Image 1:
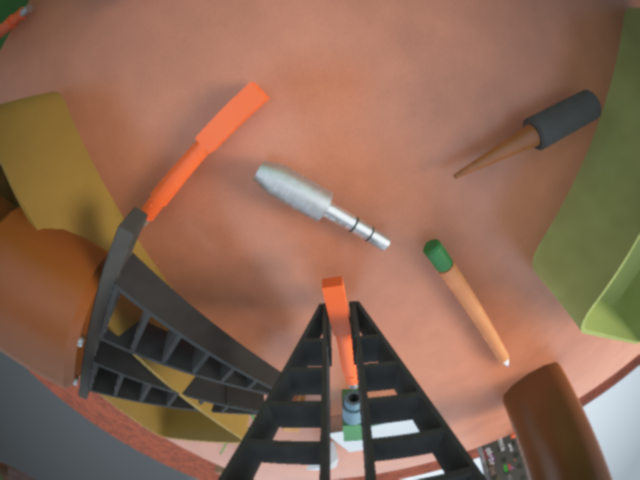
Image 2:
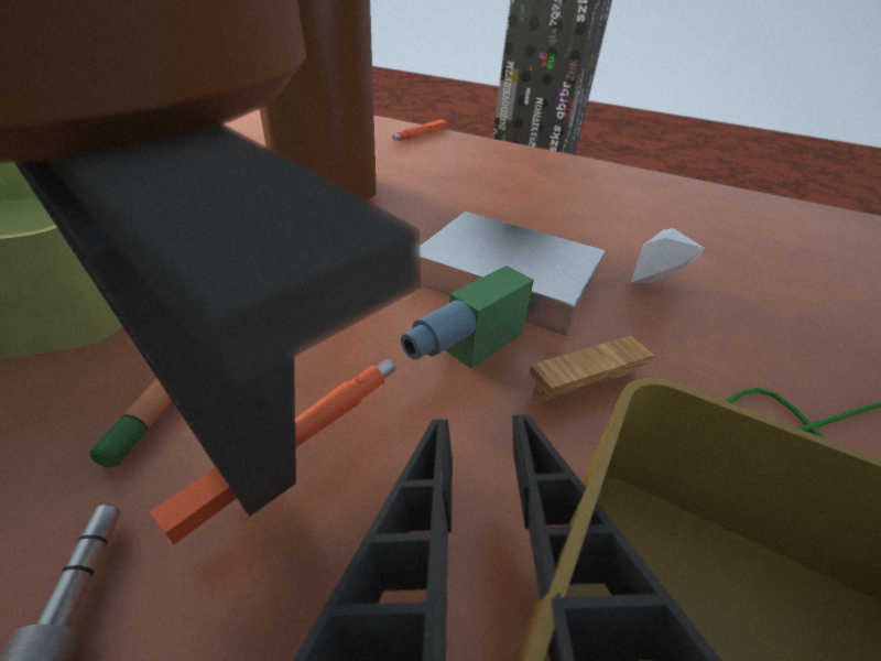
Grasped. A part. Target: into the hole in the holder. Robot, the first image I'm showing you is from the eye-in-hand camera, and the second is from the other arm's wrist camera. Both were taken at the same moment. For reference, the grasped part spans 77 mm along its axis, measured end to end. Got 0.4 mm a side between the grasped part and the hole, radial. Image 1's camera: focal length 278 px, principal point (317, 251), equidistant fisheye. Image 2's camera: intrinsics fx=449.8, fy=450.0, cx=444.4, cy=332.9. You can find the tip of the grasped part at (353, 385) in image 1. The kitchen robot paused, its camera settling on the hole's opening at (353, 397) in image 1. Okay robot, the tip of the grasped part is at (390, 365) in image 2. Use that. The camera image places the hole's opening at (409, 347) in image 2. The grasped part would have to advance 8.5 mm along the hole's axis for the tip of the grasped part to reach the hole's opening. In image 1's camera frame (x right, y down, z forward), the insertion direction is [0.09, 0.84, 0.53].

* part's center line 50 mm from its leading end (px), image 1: (342, 329)
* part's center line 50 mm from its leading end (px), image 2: (262, 456)
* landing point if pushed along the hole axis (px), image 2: (409, 354)
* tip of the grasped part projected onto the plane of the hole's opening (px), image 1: (353, 392)

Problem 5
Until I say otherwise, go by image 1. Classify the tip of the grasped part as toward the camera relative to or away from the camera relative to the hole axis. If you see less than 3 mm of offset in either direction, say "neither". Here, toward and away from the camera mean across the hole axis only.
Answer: away

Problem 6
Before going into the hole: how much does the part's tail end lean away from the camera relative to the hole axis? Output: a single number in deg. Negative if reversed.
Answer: 1

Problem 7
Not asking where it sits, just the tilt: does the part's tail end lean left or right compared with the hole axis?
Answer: left
